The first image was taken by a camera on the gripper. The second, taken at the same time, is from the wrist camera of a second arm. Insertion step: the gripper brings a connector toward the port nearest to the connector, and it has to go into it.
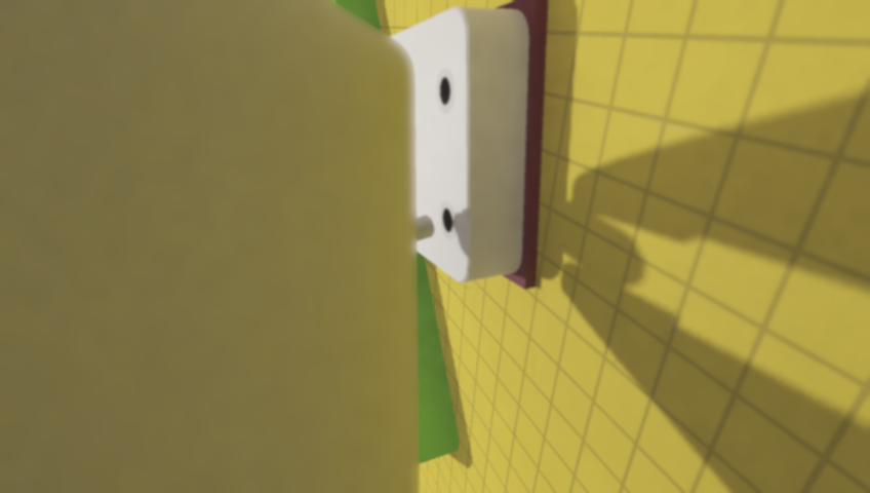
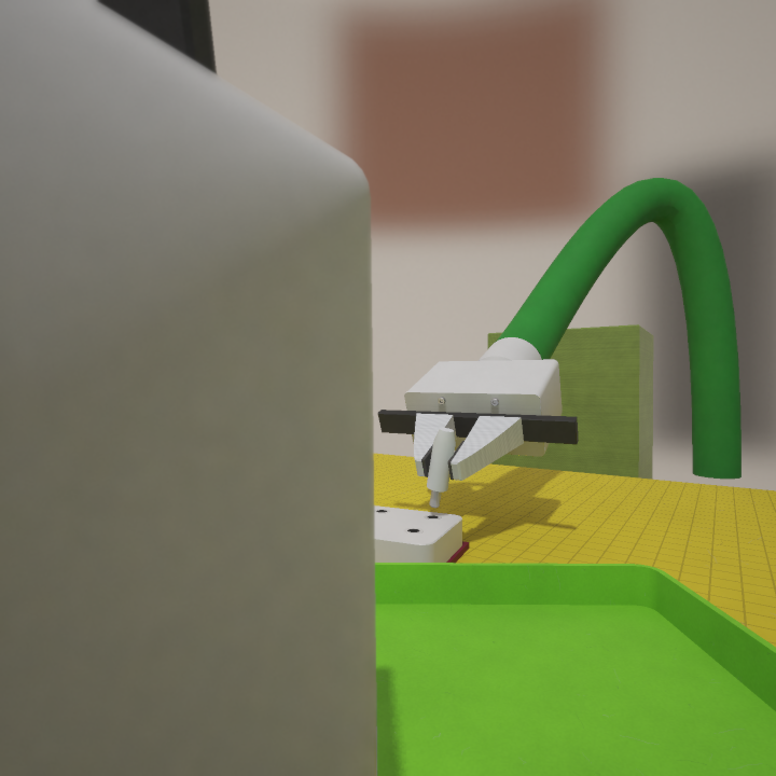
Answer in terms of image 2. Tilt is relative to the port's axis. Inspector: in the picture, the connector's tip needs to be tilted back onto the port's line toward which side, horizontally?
Right

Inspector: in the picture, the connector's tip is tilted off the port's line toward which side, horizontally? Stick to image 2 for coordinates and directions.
Left

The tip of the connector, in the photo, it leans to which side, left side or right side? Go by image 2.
left

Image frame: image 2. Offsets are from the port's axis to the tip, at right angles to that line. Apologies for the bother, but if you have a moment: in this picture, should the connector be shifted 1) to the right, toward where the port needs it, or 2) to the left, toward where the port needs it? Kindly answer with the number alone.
2

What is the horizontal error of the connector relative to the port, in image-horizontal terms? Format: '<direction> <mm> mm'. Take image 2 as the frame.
right 0.7 mm

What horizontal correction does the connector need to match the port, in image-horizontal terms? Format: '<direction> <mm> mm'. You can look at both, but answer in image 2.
left 0.7 mm

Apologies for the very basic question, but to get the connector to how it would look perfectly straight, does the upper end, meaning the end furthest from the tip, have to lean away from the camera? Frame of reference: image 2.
Yes

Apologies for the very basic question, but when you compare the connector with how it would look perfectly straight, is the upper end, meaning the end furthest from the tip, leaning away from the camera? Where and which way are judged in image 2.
No

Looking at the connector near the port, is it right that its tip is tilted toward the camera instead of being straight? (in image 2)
No

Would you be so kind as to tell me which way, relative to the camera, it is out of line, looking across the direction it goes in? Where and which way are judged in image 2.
Away from the camera

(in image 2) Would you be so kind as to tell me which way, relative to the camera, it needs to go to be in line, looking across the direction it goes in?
Toward the camera

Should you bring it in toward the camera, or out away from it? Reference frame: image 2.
In toward the camera
